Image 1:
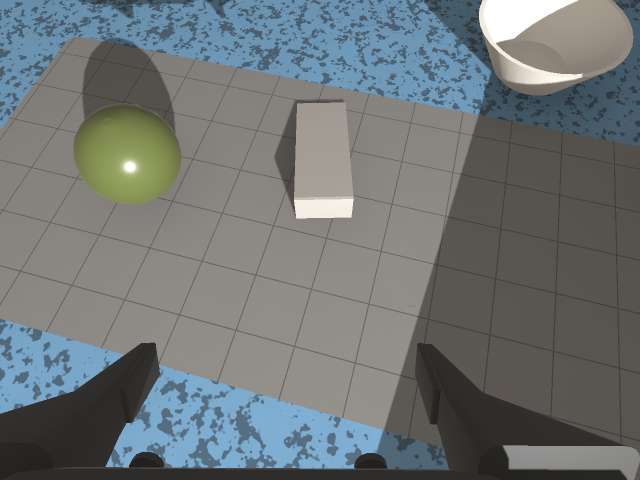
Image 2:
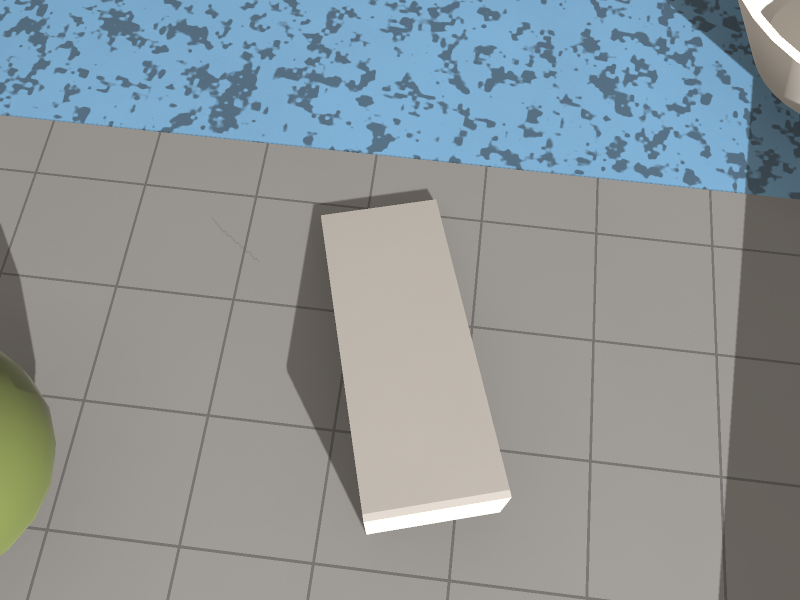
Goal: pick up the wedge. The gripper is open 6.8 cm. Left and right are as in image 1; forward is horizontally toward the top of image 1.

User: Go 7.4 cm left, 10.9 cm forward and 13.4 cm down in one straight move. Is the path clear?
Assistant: Yes.
